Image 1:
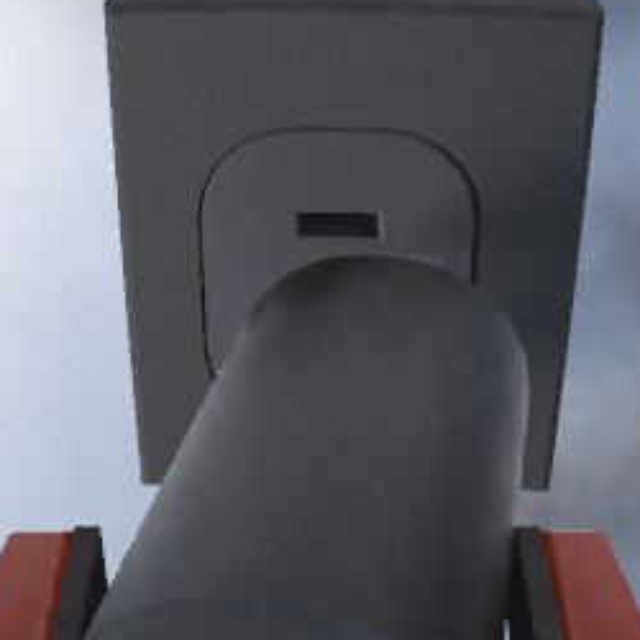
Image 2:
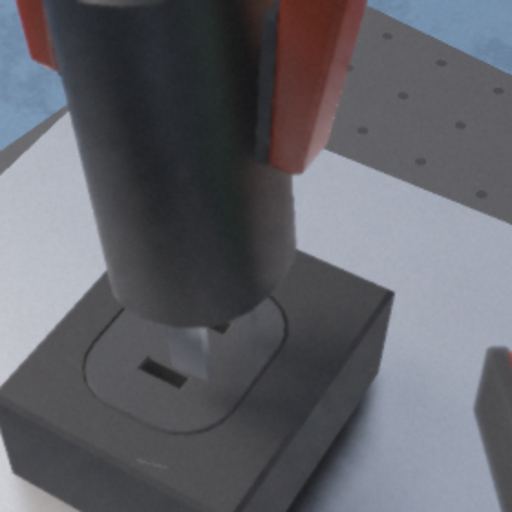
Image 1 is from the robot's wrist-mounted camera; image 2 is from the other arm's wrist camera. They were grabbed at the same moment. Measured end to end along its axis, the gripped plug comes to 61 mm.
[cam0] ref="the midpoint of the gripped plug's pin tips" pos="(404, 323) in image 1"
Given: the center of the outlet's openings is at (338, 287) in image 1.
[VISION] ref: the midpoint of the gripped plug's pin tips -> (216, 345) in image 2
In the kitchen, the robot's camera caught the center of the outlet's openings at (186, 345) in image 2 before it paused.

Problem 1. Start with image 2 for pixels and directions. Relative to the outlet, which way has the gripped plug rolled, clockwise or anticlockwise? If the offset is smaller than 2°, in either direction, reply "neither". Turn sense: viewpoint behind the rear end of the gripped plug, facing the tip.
neither
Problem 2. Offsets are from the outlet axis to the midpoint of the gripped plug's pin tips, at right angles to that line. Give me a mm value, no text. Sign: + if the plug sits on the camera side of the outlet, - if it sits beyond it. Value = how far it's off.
4.2
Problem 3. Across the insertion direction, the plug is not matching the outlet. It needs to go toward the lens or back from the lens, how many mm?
Back from the lens, 4.2 mm.
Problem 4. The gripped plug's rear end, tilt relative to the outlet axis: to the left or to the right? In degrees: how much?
Left, 6°
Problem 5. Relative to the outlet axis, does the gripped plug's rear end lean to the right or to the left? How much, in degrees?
Left, 6°
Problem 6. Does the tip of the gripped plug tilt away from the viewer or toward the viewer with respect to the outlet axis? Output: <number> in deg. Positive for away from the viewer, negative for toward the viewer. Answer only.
-8
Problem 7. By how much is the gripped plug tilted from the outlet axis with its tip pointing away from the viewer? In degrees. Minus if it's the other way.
-8
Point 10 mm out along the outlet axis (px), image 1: (337, 338)
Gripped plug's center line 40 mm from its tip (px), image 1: (330, 577)
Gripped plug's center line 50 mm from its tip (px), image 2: (169, 34)
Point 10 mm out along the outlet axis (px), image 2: (185, 302)
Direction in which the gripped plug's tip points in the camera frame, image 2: [0.11, 0.66, 0.75]
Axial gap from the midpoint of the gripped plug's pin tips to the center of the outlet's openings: 4.9 mm
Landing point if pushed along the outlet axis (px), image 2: (216, 365)
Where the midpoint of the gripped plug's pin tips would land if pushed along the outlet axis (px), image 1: (402, 298)
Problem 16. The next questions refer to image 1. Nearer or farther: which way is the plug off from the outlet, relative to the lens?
Farther
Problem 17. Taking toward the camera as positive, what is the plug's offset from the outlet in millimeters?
-1.4 mm
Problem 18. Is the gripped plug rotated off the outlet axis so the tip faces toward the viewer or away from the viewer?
Away
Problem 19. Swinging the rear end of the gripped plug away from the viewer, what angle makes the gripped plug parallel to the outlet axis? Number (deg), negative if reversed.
4
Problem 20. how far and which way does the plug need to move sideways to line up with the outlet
6.0 mm left
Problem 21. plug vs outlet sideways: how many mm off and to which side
6.0 mm, right
